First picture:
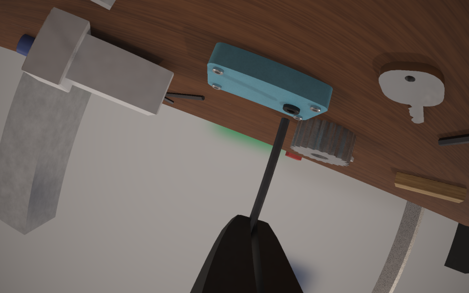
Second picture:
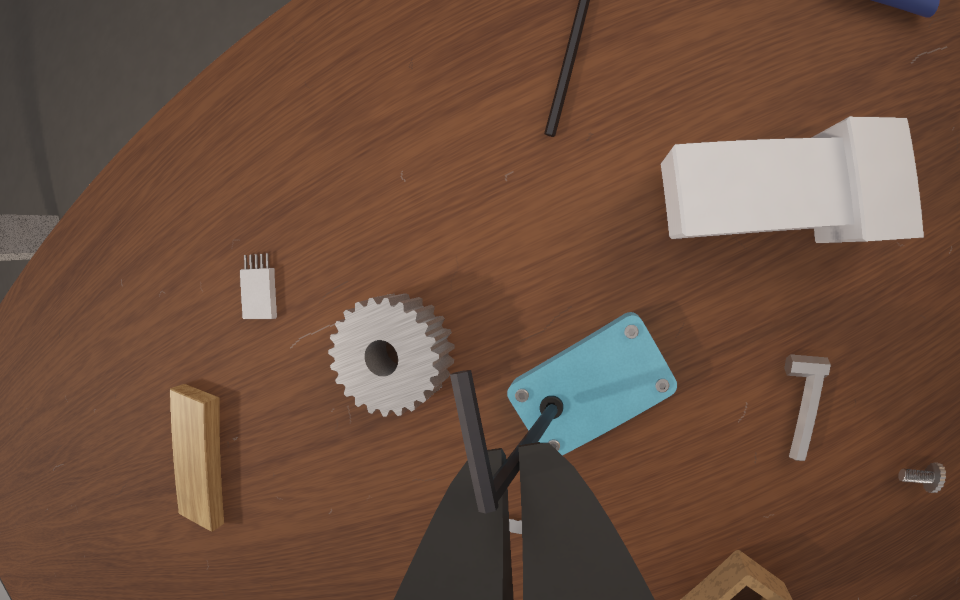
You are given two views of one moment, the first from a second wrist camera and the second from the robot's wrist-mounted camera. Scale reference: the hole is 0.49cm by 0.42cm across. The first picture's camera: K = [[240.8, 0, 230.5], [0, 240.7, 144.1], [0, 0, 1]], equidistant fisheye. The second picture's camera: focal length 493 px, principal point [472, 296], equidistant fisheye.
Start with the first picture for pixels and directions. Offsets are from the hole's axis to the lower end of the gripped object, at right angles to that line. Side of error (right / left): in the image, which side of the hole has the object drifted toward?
Left

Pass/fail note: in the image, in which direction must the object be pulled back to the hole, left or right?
Right

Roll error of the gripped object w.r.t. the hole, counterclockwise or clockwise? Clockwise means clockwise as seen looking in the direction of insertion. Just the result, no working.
Clockwise

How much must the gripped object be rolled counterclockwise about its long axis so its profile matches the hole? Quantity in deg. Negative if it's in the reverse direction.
20

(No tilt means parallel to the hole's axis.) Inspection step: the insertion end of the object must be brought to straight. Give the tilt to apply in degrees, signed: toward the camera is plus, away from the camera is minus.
-6°

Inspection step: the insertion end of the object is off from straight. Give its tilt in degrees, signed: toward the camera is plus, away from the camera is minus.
6°

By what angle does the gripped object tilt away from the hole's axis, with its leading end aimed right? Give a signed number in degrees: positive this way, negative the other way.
-1
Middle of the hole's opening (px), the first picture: [290, 111]
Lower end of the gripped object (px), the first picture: [285, 118]
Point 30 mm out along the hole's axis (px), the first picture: [272, 166]
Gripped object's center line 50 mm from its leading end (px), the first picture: [256, 210]
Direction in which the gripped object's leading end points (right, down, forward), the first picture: [0.30, -0.95, -0.01]
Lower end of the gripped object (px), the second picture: [552, 409]
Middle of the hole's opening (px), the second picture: [551, 408]
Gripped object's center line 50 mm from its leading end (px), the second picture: [521, 452]
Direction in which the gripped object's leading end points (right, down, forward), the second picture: [0.32, -0.02, 0.95]
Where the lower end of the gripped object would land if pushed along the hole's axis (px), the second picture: [553, 405]
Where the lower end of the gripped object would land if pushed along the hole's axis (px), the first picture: [288, 110]

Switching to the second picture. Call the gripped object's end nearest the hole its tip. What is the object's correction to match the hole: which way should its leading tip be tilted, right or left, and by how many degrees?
Left, 6 degrees

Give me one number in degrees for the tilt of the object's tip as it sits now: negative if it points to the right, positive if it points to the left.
-6°
